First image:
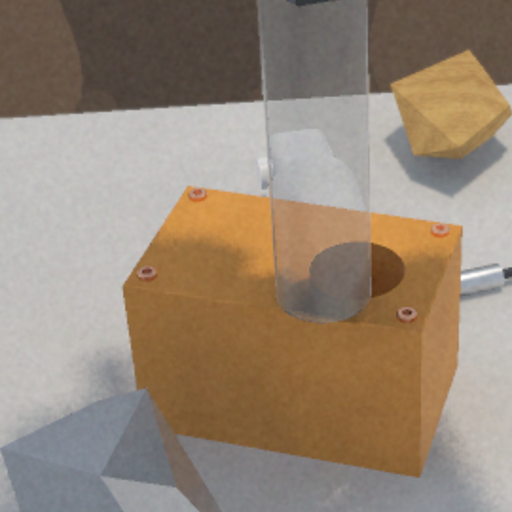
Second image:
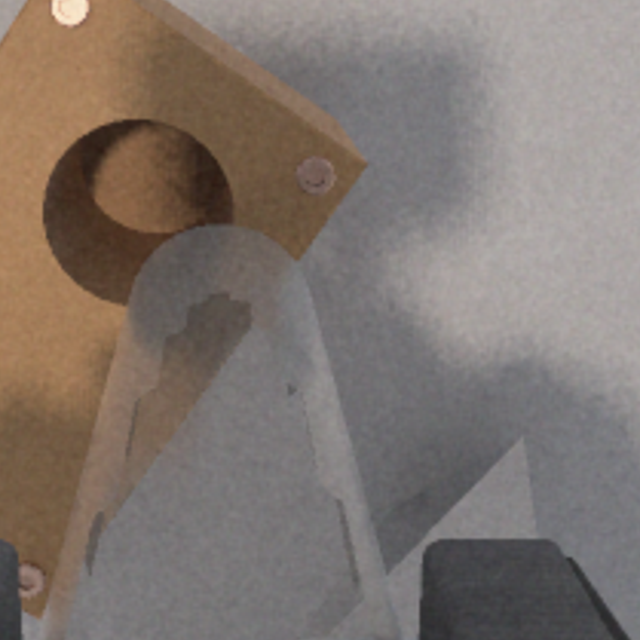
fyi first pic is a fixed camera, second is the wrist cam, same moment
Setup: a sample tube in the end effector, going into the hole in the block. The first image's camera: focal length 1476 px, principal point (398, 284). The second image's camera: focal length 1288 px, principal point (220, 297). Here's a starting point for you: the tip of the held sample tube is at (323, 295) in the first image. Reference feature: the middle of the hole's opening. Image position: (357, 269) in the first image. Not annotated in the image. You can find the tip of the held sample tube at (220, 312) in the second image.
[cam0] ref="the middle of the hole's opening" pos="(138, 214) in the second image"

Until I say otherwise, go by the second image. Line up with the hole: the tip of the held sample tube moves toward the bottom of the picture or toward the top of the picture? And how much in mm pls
13.6 mm up
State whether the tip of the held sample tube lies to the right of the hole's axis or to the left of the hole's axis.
right
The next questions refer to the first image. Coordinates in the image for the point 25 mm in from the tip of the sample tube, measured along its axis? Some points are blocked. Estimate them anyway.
(321, 221)
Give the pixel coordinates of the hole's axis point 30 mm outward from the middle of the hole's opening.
(355, 181)
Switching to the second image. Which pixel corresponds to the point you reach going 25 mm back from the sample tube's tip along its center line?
(220, 366)
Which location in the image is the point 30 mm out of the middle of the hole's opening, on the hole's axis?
(123, 262)
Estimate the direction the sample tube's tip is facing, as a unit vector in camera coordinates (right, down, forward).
[0.00, -0.25, 0.97]
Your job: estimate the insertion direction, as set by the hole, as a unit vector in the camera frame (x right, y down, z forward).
[0.00, -0.25, 0.97]
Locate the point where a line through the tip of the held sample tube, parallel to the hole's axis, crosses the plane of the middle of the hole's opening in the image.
(220, 307)
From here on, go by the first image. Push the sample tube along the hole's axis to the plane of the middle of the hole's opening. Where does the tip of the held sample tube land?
(324, 304)
